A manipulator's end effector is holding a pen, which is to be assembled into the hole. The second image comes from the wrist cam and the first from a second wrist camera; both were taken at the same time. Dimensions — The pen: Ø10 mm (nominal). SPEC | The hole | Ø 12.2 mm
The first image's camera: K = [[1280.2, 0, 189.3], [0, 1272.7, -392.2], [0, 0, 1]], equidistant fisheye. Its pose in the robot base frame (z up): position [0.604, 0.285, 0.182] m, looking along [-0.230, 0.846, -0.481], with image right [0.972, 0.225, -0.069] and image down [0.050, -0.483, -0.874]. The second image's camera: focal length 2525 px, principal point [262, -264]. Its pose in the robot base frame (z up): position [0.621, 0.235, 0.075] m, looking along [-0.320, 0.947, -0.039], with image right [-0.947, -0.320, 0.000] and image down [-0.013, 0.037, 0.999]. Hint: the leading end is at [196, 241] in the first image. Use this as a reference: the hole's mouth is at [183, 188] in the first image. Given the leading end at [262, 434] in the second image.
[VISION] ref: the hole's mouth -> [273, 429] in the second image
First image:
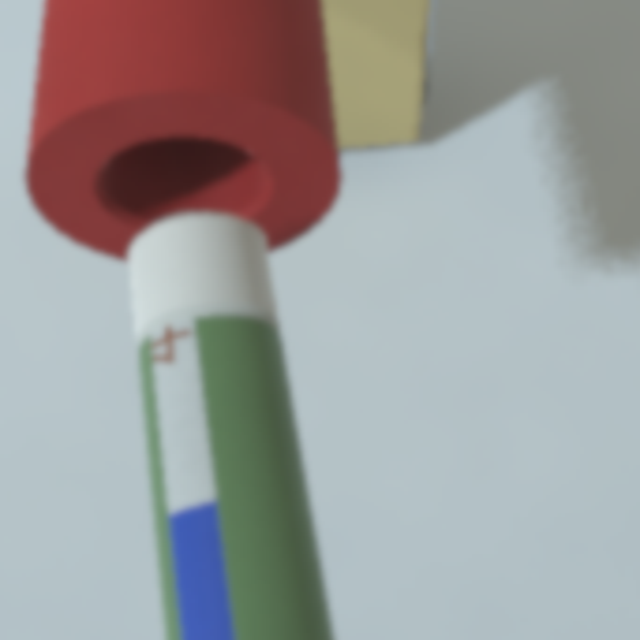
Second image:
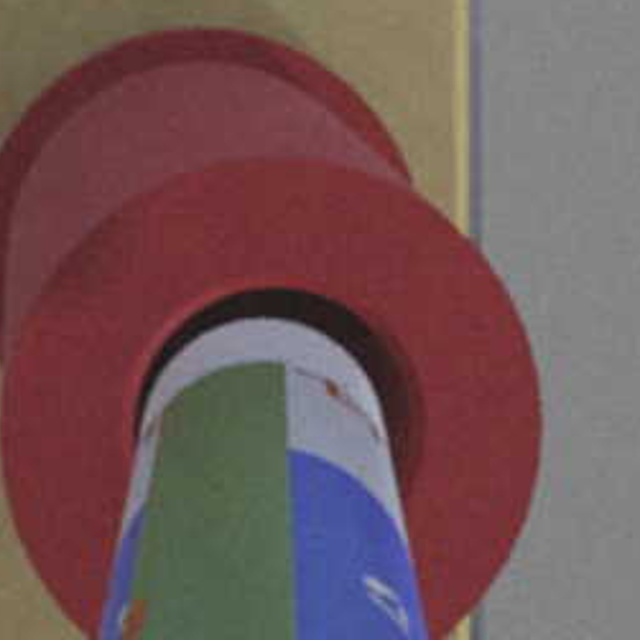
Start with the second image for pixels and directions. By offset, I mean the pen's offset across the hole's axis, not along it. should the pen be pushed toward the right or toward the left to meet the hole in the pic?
toward the right

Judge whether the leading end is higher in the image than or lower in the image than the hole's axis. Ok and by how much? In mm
0.8 mm higher

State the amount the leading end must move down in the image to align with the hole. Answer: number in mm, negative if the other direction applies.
0.8
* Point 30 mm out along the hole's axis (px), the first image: [184, 559]
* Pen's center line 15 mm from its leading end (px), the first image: [219, 418]
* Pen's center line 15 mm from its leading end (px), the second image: [262, 532]
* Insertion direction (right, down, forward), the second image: [-0.09, 0.04, 0.99]
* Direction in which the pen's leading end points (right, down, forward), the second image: [0.00, 0.04, 1.00]
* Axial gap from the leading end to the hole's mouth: 4.4 mm
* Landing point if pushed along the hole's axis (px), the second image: [253, 411]
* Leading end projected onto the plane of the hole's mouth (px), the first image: [196, 193]

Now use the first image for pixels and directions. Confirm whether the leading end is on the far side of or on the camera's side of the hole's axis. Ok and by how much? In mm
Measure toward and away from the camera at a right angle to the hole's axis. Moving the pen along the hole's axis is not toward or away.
0.8 mm to the far side

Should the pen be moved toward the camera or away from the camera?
toward the camera

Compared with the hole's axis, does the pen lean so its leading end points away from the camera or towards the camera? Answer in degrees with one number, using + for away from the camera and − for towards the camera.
0

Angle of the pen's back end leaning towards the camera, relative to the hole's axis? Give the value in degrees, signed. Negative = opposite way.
0
